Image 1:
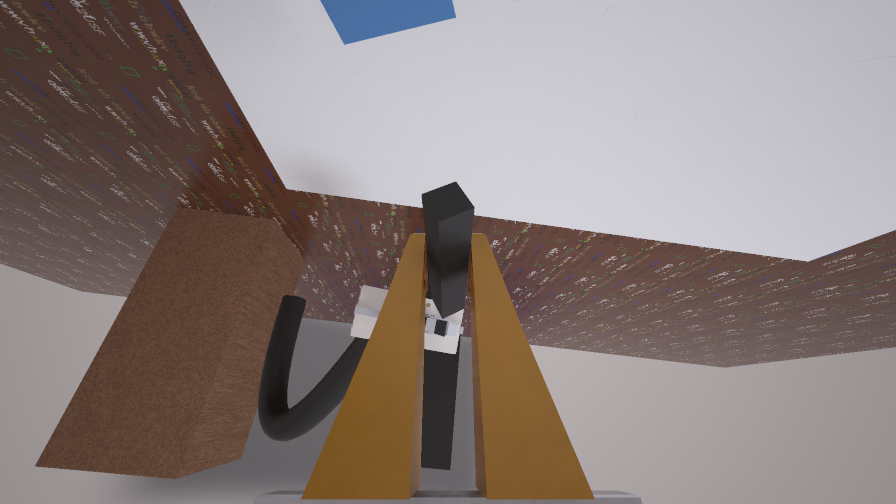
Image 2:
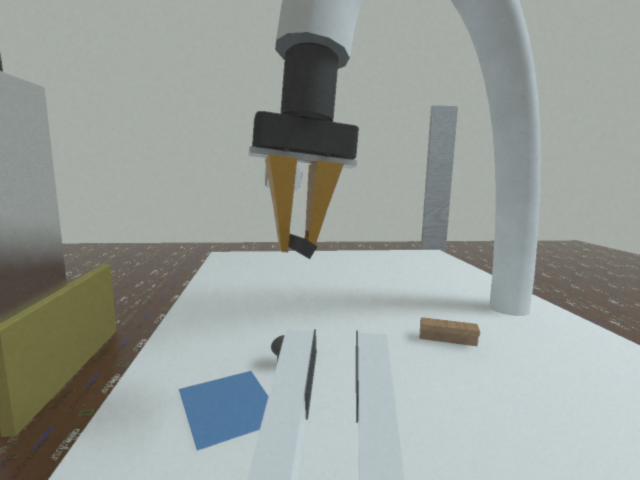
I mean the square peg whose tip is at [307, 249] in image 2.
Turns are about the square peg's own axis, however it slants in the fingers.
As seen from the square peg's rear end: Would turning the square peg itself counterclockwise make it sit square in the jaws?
no
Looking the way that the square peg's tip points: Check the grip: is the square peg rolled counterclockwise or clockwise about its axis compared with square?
counterclockwise
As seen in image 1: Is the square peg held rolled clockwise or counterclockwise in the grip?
counterclockwise
